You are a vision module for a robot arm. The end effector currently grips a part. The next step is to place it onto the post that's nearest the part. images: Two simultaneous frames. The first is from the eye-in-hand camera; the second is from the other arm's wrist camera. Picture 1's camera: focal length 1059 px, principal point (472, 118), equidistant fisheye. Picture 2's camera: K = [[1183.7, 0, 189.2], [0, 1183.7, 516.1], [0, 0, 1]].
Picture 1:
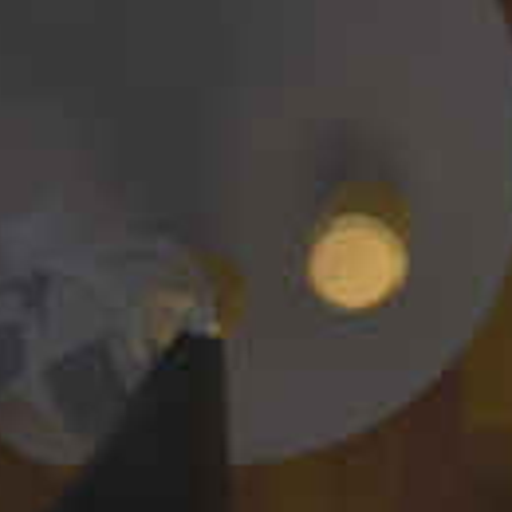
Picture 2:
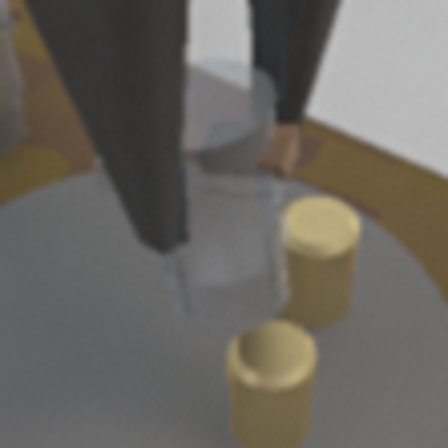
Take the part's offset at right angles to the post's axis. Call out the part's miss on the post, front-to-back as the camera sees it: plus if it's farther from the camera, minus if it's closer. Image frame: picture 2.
+6 mm
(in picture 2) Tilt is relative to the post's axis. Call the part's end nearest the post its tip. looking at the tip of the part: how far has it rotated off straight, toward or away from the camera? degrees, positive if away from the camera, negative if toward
-6°
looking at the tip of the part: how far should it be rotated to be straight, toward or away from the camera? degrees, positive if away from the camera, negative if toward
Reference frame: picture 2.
+6°
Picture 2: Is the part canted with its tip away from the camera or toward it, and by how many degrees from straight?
Tip toward the camera, 6°
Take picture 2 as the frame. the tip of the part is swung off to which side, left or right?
right
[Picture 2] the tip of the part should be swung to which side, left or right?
left
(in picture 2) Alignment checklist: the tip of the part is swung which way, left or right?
right
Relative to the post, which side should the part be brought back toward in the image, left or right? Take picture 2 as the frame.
Right
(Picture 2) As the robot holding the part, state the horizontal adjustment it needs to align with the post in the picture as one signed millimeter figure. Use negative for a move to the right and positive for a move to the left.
-8 mm
